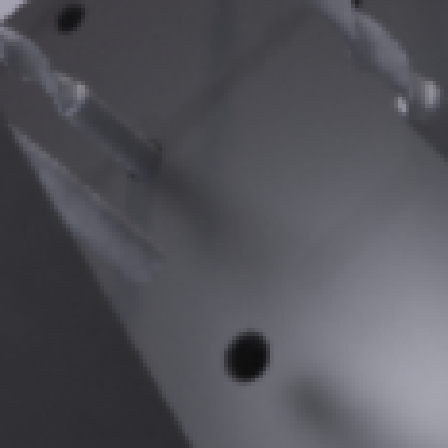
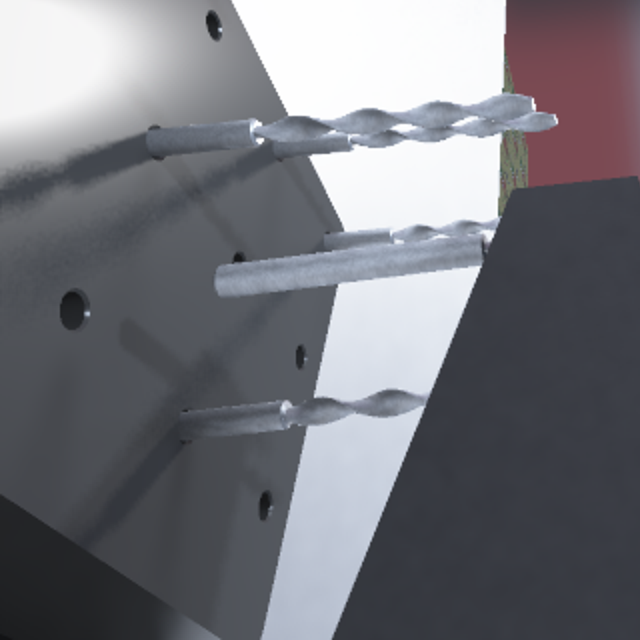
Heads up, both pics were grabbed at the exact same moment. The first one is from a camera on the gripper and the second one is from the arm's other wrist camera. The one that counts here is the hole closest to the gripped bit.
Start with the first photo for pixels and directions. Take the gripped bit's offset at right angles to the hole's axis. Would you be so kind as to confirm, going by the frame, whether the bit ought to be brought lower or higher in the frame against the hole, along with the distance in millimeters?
Lower, 1.0 mm
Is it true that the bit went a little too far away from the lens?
Yes
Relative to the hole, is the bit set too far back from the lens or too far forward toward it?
Too far back from the lens, 1.6 mm.
